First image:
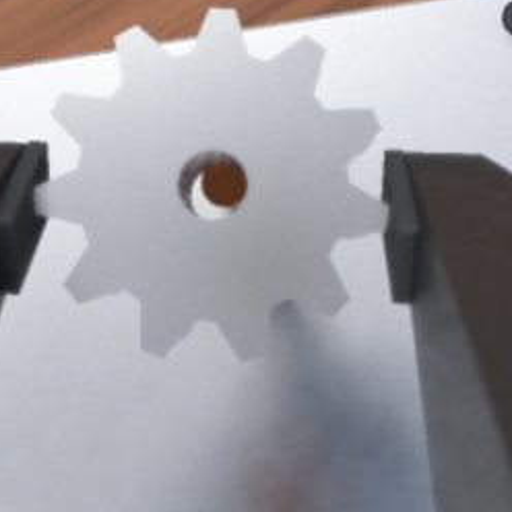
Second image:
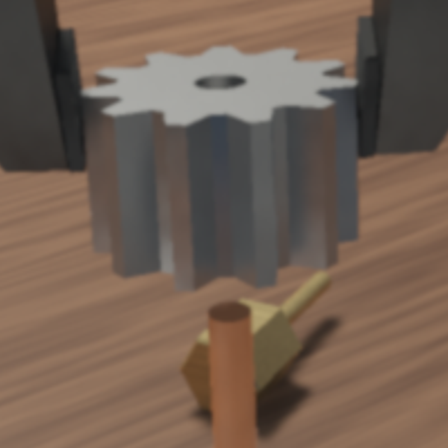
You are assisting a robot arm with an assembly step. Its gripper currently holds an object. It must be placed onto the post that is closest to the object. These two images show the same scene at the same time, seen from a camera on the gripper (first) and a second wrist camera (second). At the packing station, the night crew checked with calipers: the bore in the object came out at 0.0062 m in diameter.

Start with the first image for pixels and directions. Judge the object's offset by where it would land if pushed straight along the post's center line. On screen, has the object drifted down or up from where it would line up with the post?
Down
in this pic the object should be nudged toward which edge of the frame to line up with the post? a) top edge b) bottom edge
a
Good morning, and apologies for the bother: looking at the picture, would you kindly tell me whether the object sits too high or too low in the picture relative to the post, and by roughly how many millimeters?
Too low, by 1 mm
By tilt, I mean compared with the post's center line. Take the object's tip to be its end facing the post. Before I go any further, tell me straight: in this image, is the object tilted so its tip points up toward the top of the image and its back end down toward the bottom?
No
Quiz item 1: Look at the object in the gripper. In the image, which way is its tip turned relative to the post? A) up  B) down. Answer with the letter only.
B
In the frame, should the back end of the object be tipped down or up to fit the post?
down
